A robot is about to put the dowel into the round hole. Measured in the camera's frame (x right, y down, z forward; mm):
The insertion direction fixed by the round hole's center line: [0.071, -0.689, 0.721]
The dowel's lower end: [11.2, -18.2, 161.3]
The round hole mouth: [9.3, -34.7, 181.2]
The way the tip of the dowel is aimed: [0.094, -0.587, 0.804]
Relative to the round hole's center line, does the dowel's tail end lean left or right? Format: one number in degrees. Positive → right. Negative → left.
-1
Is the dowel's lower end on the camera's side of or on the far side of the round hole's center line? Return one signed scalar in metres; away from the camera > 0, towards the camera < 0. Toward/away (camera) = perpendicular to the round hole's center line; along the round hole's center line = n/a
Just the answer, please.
-0.0018
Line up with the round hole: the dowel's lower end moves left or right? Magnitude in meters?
left, 0.0037 m
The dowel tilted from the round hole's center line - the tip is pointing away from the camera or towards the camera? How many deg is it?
away, 7°
